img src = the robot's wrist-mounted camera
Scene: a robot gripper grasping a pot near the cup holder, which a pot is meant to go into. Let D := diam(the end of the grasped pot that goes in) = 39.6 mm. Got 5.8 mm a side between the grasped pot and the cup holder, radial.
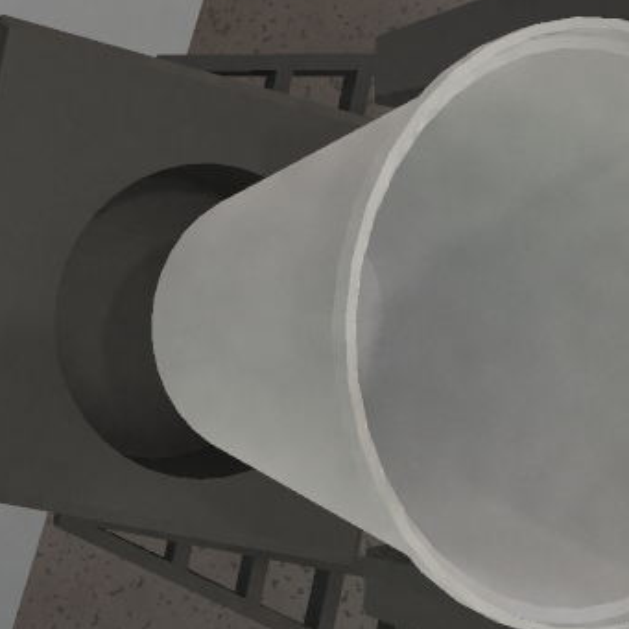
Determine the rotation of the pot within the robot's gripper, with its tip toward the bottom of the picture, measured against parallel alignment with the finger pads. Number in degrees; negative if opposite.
0

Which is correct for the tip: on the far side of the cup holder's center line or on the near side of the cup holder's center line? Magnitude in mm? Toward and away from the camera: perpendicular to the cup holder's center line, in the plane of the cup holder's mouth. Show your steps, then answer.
Tip at (273, 325), cup holder at (207, 322)
Gap along the axis ≈ 18.4 mm
Pushed straight in, it lands at (225, 322)
Its miss has a component of 17.5 px to the far side
Scale that way ≈ 5.79 px/mm
Offset = 17.5 / 5.79 = 3.0 mm
Answer: Far side, 3.0 mm

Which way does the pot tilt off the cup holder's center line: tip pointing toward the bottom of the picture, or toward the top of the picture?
Down

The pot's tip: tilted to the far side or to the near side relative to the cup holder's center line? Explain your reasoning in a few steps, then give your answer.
If it were straight, the pot would be seen about 25° from end-on
It's seen about 32° from end-on
Its rear end leans 32 - 25 = 7° to the far side, so its tip points to the near side
Answer: Near side

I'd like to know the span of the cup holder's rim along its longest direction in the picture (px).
316 px

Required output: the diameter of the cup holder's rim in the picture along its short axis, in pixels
295 px

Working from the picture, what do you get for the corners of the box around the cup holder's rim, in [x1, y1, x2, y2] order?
[54, 164, 350, 478]

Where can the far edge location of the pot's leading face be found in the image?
(385, 333)

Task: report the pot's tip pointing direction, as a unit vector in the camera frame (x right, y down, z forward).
[-0.35, -0.02, 0.94]

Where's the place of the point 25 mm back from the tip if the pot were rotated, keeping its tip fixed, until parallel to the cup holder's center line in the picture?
(358, 331)
